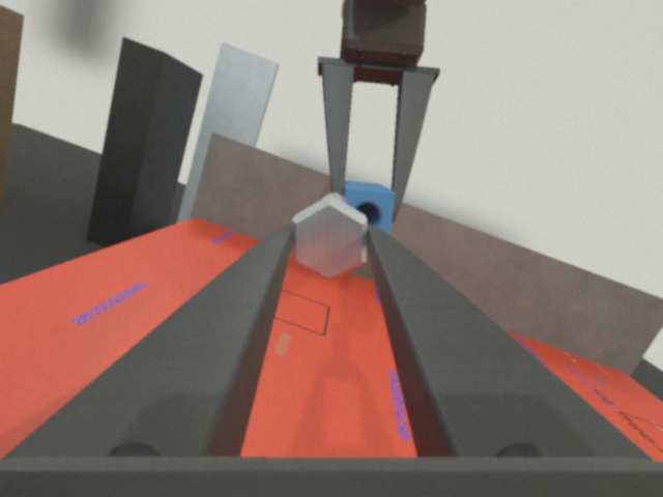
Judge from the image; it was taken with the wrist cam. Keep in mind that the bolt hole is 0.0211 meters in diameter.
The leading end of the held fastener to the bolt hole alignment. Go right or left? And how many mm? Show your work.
Tip at [334, 206], bolt hole at [366, 217]
Gap along the axis ≈ 25.1 mm
Pushed straight in, it lands at [333, 202]
Its miss has a component of 33.1 px left
Scale that way ≈ 1.29 px/mm
Offset = 33.1 / 1.29 = 25.7 mm
So: 25.7 mm right
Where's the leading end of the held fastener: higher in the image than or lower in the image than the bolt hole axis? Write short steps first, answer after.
Tip at [334, 206], bolt hole at [366, 217]
Gap along the axis ≈ 25.1 mm
Pushed straight in, it lands at [333, 202]
Its miss has a component of 15.0 px up in the image
Scale that way ≈ 1.28 px/mm
Offset = 15.0 / 1.28 = 11.7 mm
So: higher
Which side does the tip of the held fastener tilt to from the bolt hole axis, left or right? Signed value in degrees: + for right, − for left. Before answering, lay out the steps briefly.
Tip at [334, 206]
50 mm back along its center line: [332, 219]
If it were straight, that would be at [334, 219]
The difference has a component of 2.4 px left
At about 1.78 px/mm, that's 2.4 / 1.78 = 1.3 mm
Its back end leans asin(1.3 / 50) = 1° that way, so its tip points right
So: 1
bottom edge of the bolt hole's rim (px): [366, 230]
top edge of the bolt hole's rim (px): [366, 203]
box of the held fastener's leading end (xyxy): [321, 193, 346, 219]
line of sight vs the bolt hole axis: 11 deg
